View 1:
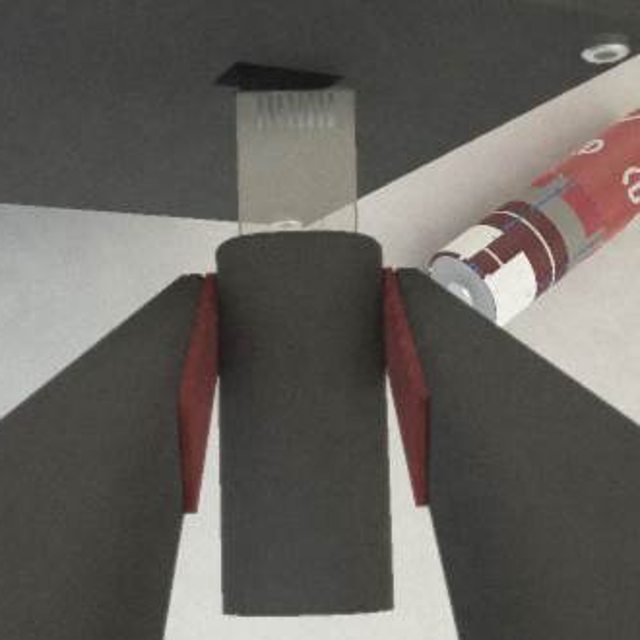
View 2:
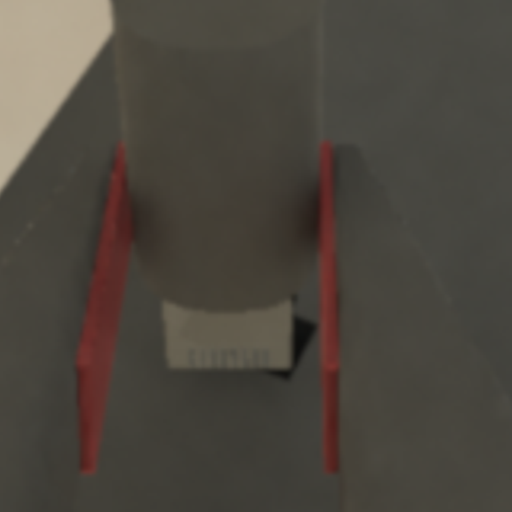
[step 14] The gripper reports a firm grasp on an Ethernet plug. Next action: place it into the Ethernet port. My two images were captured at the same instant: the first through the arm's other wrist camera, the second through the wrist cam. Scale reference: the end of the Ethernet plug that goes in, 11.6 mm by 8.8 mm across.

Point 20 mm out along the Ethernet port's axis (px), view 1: [283, 269]
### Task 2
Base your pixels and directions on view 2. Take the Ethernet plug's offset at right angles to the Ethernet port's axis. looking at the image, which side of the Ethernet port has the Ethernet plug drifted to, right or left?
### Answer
left
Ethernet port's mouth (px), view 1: [278, 80]
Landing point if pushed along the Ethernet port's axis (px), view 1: [294, 69]
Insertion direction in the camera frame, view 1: [-0.03, -0.99, 0.13]
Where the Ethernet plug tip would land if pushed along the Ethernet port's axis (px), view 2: [230, 356]
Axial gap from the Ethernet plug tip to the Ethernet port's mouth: 3.1 mm
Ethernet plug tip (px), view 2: [230, 339]
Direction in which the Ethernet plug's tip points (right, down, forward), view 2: [0.00, 0.68, 0.74]
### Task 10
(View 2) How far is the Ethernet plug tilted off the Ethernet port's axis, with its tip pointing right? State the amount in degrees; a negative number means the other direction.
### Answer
0
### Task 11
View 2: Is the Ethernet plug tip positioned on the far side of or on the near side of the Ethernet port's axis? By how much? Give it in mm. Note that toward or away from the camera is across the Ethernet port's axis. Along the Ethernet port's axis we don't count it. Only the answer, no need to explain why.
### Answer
Near side, 2.9 mm
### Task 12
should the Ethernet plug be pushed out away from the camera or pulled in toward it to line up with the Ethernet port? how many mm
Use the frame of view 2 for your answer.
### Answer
pushed out away from the camera, 2.9 mm
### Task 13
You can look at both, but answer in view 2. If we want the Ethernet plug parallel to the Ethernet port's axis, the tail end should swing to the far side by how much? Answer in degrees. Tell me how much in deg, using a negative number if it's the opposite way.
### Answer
0
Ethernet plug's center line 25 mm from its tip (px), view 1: [301, 344]
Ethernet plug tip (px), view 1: [295, 99]
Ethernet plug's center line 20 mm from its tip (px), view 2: [225, 217]
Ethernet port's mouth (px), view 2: [248, 330]
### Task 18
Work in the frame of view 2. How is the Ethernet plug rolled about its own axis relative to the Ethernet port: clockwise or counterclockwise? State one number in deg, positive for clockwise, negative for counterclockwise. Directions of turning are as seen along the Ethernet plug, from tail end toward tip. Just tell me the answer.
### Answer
-25
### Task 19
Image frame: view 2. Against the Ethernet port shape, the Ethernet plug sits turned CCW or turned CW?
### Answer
CCW
